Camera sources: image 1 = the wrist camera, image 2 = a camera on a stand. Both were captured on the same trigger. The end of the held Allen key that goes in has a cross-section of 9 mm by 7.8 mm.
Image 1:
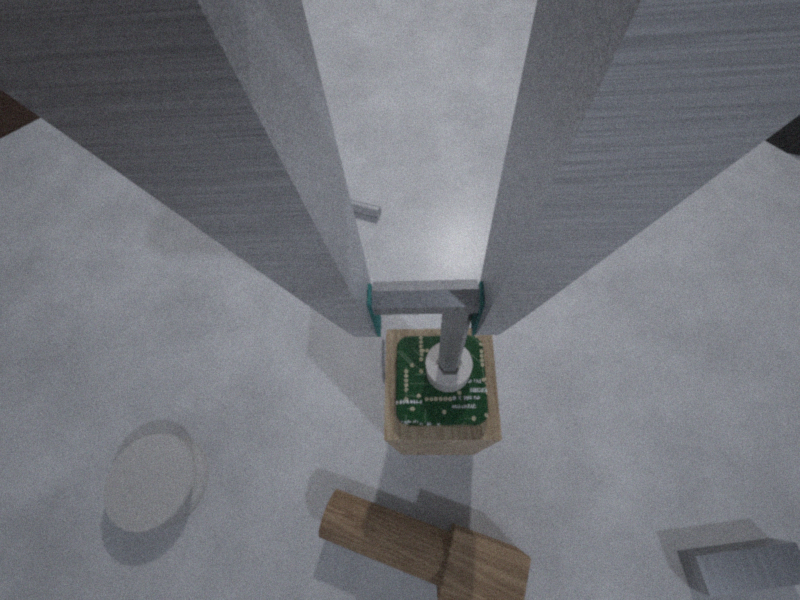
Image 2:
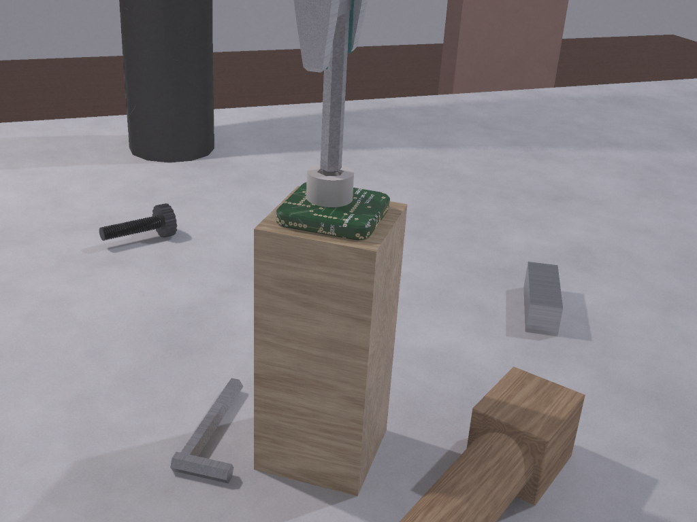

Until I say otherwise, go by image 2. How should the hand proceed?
It's lined up and straight, so slide it straight in.
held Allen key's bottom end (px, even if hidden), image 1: [448, 362]
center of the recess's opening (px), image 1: [448, 363]
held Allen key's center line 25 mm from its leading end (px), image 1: [452, 344]
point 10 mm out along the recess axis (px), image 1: [450, 356]
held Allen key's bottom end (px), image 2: [330, 169]
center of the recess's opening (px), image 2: [330, 171]
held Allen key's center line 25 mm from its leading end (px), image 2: [333, 110]
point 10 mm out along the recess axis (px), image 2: [331, 148]
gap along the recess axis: 0.001 m
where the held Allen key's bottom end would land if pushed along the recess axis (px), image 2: [330, 171]
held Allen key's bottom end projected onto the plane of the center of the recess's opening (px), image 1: [448, 363]
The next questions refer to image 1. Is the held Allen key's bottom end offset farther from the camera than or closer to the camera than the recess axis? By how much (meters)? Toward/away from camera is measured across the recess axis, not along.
0.000 m
